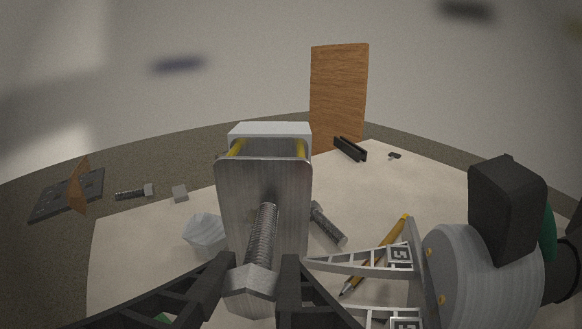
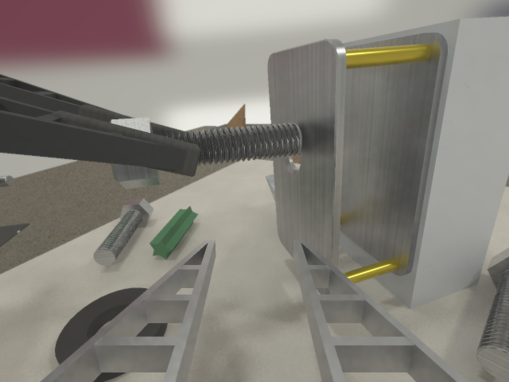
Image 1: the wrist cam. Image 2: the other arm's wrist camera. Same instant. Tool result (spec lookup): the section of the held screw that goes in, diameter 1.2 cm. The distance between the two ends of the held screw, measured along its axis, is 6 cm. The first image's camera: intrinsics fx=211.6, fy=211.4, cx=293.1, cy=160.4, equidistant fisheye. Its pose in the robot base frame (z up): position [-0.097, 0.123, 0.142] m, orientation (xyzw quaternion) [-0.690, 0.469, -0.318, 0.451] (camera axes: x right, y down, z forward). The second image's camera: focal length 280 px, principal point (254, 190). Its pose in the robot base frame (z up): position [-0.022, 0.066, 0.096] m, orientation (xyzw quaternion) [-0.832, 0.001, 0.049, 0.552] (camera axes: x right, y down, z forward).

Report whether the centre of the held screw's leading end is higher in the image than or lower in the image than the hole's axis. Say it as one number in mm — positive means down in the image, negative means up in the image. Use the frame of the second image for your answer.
-6
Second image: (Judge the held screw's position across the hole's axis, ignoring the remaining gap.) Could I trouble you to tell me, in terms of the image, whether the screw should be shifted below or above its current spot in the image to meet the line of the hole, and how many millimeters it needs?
Below, 6 mm
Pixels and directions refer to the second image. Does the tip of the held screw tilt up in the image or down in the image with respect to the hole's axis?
Down
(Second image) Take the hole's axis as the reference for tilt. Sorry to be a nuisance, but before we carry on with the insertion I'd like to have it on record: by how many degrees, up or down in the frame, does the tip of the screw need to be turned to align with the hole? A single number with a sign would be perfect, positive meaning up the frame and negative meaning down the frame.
+3.3°
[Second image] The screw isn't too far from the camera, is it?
No, it isn't.
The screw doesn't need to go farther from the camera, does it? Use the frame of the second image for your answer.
Yes, it does.
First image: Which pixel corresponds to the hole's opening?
(256, 220)
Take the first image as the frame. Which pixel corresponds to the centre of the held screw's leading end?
(268, 210)
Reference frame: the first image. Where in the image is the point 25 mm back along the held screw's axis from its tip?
(262, 240)
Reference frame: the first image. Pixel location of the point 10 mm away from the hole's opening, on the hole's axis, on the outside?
(253, 231)
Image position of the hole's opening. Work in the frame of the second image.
(291, 155)
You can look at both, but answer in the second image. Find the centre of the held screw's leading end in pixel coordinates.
(295, 138)
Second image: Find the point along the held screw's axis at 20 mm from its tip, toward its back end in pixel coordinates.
(242, 144)
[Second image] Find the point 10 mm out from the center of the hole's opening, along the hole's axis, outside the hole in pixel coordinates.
(267, 159)
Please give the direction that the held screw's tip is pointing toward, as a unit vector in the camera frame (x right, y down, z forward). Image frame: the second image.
[0.95, -0.14, 0.27]
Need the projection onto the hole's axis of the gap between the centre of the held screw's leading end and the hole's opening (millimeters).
1
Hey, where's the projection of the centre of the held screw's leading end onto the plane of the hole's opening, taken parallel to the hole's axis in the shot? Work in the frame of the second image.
(298, 138)
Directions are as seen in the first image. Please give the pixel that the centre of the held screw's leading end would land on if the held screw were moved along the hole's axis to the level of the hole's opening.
(268, 209)
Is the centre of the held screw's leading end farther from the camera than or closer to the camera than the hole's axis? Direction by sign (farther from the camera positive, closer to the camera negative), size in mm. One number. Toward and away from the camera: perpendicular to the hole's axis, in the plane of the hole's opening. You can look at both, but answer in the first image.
-10
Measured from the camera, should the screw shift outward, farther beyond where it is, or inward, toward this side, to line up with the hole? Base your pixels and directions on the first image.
Outward
